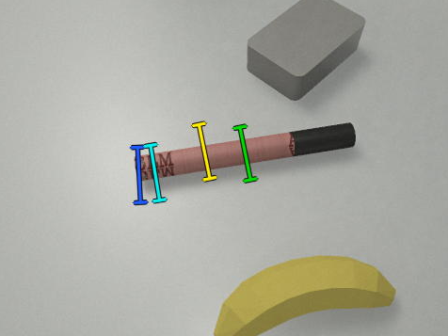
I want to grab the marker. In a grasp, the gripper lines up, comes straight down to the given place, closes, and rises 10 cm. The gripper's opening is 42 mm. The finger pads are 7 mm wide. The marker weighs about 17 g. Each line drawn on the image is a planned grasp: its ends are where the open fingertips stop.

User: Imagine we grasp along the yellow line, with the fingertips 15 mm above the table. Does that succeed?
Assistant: No.
